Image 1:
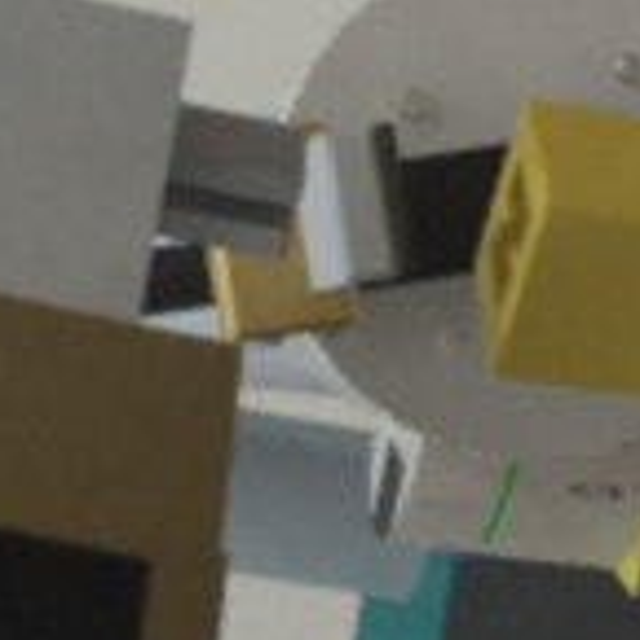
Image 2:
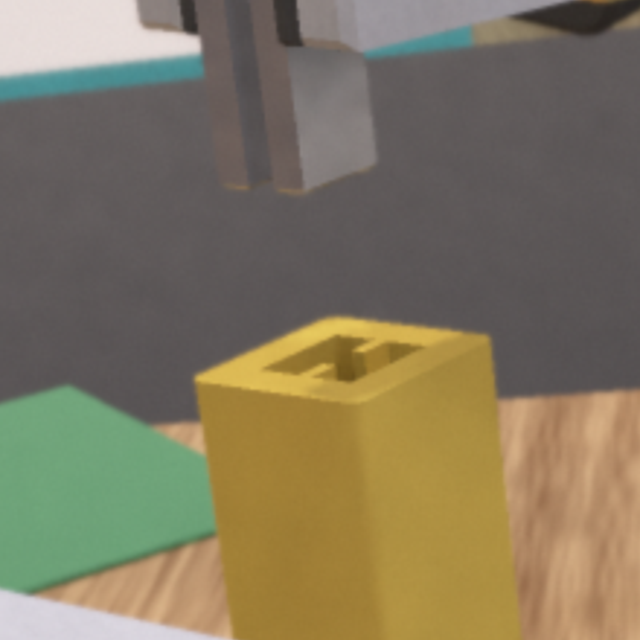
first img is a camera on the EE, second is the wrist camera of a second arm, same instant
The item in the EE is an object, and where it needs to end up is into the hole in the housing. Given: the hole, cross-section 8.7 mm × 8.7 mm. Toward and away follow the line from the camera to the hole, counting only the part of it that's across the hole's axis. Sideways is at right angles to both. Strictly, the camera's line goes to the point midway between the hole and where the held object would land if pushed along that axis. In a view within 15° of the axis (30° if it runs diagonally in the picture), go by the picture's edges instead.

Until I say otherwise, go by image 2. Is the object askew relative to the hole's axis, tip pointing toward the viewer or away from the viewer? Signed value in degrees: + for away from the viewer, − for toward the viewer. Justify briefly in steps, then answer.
Tip at [299, 178]
10 mm back along its center line: [280, 32]
If it were straight, that would be at [280, 32]
The difference has a component of 0.0 px toward the viewer
At about 2.39 px/mm, that's 0.0 / 2.39 = 0.0 mm
Its tail end leans asin(0.0 / 10) = 0° that way
Answer: 0

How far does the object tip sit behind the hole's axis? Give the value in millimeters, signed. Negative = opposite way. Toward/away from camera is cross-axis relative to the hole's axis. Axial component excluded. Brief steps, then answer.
Image 2: tip at [299, 178], hole at [343, 357]
Image 1: tip at [296, 194], hole at [509, 234]
Let g be the gap along the axis, d the offset away from image 2's camera, and s the offset to the right in image 2
s ≈ -1.5 mm
In image 2 it looks 12.5 mm out along the axis: 0.96 g + 0.29 d = 12.5
In image 1 it looks 16.0 mm out along the axis: 0.98 g - 0.2 d - 0.04 s = 16.0
Solving: g = 15.0 mm, d = -6.4 mm
Answer: -6.4

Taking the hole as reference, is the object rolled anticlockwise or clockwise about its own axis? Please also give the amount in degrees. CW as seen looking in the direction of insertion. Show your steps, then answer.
Across its tip, its midline runs from [257, 174] to [342, 181]
Matched to the hole, that would run from [257, 174] to [342, 181]
So it's rolled about 0°
Answer: 0°

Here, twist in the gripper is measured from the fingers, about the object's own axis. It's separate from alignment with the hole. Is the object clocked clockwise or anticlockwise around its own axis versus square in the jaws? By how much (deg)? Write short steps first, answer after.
Across its tip, its midline runs from [257, 174] to [342, 181]
Square in the fingers, that would run from [265, 172] to [333, 184]
So it's rolled about 12° anticlockwise
Answer: 12° anticlockwise
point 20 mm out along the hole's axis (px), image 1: [234, 184]
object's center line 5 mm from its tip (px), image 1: [230, 180]
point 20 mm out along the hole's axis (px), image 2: [309, 86]
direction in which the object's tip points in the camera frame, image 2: [0.10, 0.95, 0.30]
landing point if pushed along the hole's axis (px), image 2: [325, 386]
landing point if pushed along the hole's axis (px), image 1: [492, 229]
